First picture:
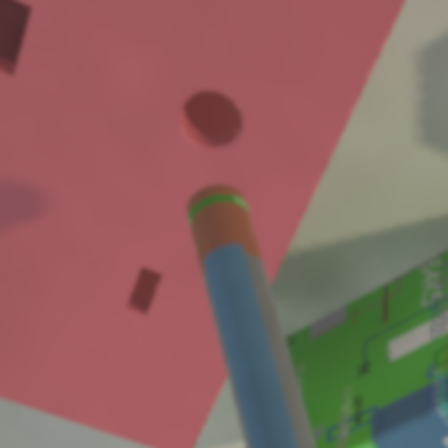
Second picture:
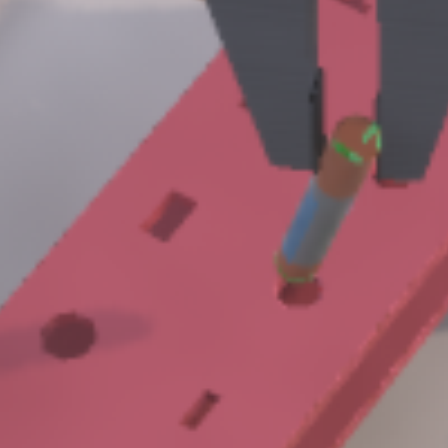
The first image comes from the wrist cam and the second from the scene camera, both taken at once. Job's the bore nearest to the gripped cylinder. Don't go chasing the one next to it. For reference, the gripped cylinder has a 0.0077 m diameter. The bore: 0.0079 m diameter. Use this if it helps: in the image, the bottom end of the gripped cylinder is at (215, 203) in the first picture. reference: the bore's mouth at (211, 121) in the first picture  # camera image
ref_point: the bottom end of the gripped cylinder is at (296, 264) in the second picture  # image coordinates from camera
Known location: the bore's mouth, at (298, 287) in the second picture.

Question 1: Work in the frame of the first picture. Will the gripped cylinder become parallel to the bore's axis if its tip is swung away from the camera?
Yes
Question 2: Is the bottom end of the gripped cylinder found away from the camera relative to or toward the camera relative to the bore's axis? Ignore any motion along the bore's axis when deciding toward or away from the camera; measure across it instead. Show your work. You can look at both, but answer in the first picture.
The first picture: tip at (215, 203), bore at (211, 121)
The second picture: tip at (296, 264), bore at (298, 287)
Let g be the gap along the axis, d the offset away from the first picture's camera, and s the offset to the right in the first picture
s ≈ 2.4 mm
In the first picture it looks 9.6 mm out along the axis: 0.48 g + 0.87 d - 0.01 s = 9.6
In the second picture it looks 4.1 mm out along the axis: 0.53 g - 0.71 d - 0.46 s = 4.1
Solving: g = 14.2 mm, d = 3.2 mm
Answer: Away
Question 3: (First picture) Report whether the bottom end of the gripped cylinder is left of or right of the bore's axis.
Right
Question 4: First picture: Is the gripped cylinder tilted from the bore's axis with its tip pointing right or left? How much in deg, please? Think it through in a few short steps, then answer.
Tip at (215, 203)
30 mm back along its center line: (264, 387)
If it were straight, that would be at (189, 347)
The difference has a component of 83.3 px right
At about 8.88 px/mm, that's 83.3 / 8.88 = 9.4 mm
Its rear end leans asin(9.4 / 30) = 18° that way, so its tip points left
Answer: Left, 18°
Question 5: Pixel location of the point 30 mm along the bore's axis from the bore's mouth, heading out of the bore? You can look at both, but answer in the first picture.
(185, 248)
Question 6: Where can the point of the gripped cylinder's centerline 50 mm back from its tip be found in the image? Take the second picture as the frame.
(336, 180)
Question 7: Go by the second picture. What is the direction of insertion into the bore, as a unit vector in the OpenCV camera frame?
[-0.06, 0.47, 0.88]
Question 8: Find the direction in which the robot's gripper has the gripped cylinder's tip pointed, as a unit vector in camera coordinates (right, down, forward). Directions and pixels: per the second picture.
[-0.29, 0.20, 0.94]
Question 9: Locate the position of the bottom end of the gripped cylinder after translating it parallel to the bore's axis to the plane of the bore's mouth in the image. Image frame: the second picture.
(303, 306)
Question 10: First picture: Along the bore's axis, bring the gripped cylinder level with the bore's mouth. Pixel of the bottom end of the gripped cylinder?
(225, 147)
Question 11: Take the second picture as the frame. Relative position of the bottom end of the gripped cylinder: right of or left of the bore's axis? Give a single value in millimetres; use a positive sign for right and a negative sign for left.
0.3
